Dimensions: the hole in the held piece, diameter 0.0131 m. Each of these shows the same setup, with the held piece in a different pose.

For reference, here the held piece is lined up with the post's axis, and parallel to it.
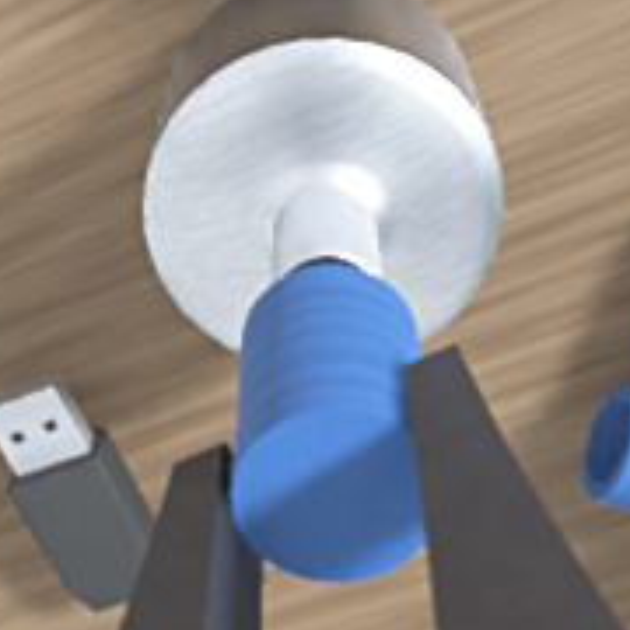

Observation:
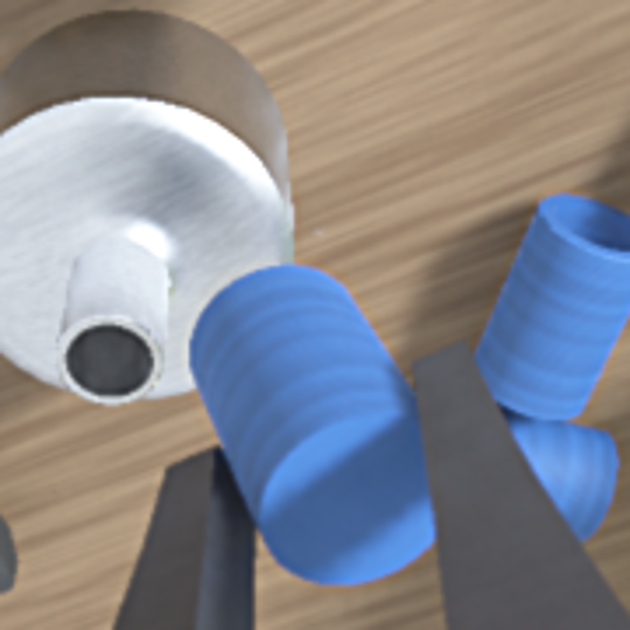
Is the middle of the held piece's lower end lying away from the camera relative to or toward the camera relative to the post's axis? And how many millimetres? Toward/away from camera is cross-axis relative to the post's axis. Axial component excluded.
11.3 mm toward

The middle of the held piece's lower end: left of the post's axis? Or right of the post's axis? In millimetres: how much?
16.9 mm right

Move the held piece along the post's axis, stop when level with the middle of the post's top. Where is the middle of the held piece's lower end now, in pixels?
(271,279)

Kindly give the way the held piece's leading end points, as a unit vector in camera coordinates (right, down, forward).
[-0.26, -0.52, 0.81]

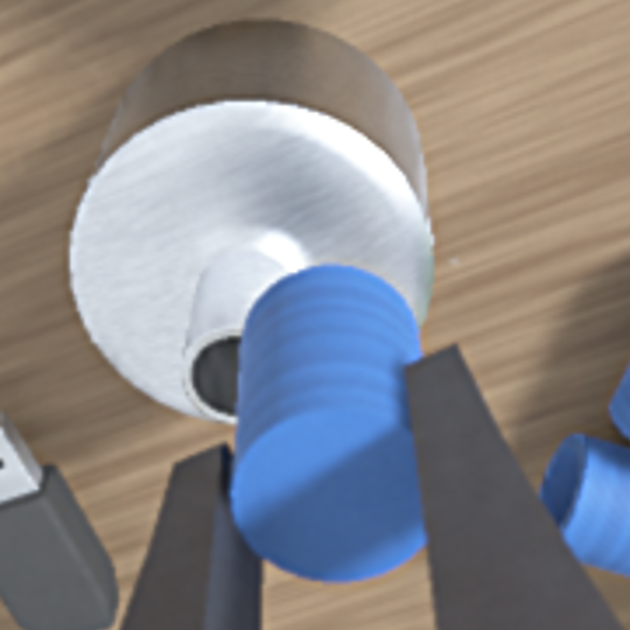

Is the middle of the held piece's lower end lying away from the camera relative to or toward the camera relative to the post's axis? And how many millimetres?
6.1 mm toward

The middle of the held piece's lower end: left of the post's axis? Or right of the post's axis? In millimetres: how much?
8.9 mm right

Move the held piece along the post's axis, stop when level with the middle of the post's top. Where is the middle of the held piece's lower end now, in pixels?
(329,332)

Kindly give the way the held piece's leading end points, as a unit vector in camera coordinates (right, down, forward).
[0.02, -0.51, 0.86]

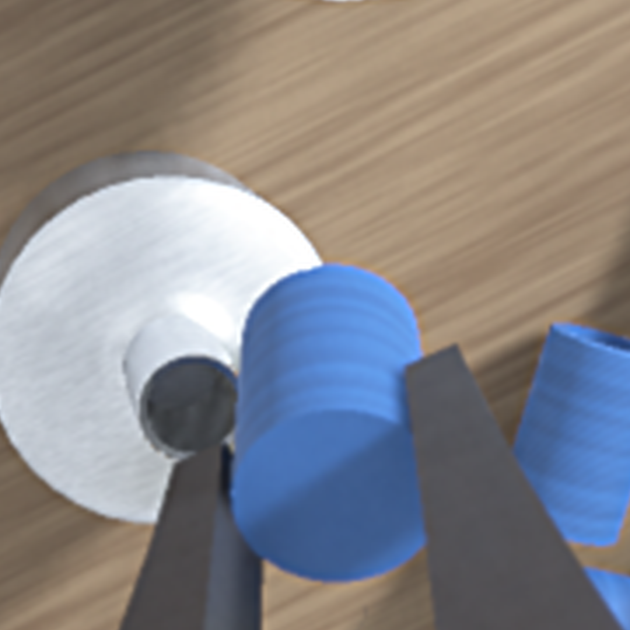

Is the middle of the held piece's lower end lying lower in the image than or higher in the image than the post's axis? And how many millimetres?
7.8 mm higher

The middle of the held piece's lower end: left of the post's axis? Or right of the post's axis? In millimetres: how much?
12.9 mm right

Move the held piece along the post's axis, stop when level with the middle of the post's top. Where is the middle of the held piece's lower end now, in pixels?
(317,329)

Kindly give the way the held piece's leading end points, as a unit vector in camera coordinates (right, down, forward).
[0.02, -0.51, 0.86]

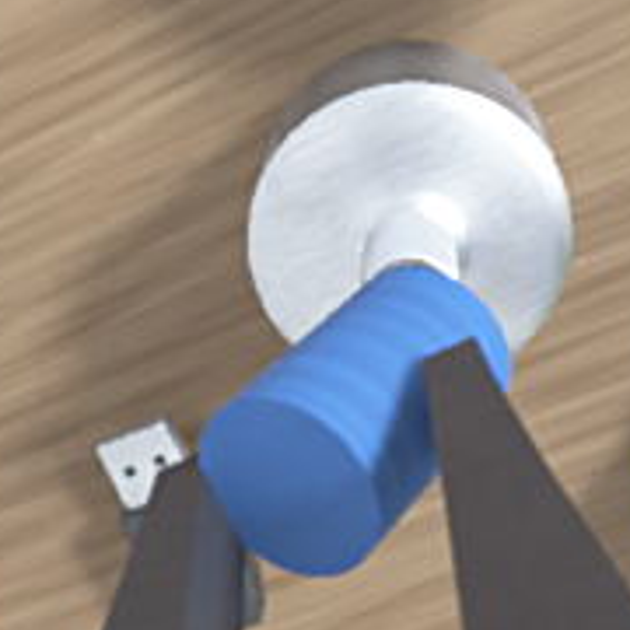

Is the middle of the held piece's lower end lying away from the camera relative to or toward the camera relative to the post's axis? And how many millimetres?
5.9 mm toward

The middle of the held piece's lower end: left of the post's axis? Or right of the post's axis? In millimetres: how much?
1.6 mm right

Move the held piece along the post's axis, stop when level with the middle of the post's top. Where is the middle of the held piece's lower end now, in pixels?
(422,255)

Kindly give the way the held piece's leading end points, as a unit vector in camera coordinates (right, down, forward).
[0.53, -0.46, 0.71]
